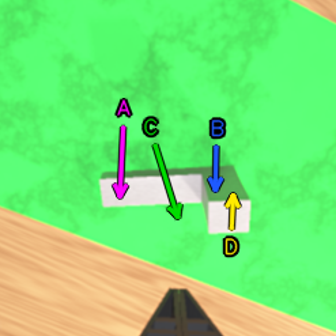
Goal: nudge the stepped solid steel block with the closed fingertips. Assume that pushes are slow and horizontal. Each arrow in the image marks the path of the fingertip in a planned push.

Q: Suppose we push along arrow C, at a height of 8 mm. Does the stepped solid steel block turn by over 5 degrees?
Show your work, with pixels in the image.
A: The push goes from [155, 145] to [177, 217].
In the image, it goes mostly down.
The center of mass is at [190, 192]. Projected to the push's height, it's at [189, 184].
The push's line passes left of the center of mass.
Pushing down, left of the center of mass, turns it counterclockwise.
Answer: Yes
